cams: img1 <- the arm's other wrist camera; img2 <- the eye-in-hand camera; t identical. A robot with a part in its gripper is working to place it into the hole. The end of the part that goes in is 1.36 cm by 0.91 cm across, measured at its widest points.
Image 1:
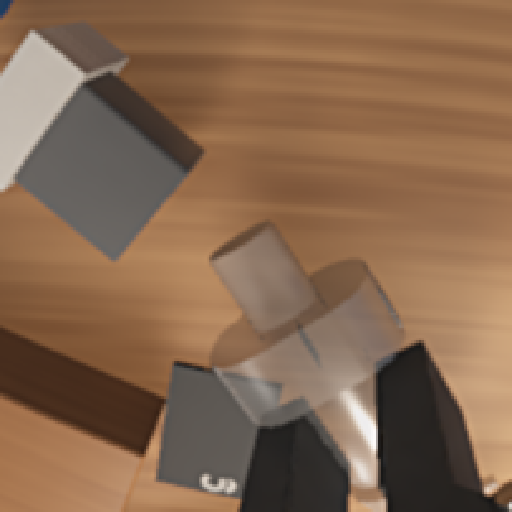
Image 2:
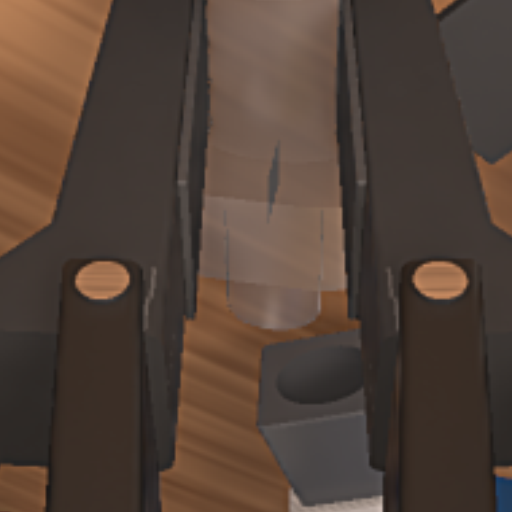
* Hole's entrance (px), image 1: (161, 205)
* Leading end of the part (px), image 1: (239, 240)
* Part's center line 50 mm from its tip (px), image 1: (373, 441)
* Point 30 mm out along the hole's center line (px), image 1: (289, 312)
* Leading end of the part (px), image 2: (273, 307)
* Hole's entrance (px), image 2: (325, 374)
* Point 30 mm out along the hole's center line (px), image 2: (263, 242)
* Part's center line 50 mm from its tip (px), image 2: (273, 20)
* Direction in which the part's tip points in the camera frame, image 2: [0.00, 0.85, 0.52]
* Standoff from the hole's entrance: 14.6 mm
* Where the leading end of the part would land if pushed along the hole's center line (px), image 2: (302, 367)
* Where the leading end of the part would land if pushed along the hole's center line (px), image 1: (176, 187)
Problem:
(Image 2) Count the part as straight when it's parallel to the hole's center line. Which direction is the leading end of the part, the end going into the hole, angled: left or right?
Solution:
left
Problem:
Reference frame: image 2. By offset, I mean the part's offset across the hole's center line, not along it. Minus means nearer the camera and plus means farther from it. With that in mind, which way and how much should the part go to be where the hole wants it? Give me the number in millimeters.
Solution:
-3.3 mm
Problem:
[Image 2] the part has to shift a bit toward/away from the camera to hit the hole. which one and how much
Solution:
toward, 3.3 mm
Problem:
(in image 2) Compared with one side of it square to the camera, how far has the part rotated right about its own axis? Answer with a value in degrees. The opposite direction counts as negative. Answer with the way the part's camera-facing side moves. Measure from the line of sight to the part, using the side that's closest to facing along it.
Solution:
-10
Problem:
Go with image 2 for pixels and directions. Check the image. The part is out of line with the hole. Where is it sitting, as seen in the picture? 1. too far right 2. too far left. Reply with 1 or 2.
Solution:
2
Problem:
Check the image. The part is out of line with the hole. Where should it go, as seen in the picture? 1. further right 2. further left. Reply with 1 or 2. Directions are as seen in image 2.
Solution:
1
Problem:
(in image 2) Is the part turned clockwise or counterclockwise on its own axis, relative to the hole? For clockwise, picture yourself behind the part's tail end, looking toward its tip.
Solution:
Clockwise
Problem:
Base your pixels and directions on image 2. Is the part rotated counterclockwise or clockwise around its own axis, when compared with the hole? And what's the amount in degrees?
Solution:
Clockwise, 7 degrees
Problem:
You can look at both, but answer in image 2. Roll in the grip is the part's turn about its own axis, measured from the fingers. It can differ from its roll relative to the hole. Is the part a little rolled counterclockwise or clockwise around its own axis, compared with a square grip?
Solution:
Clockwise
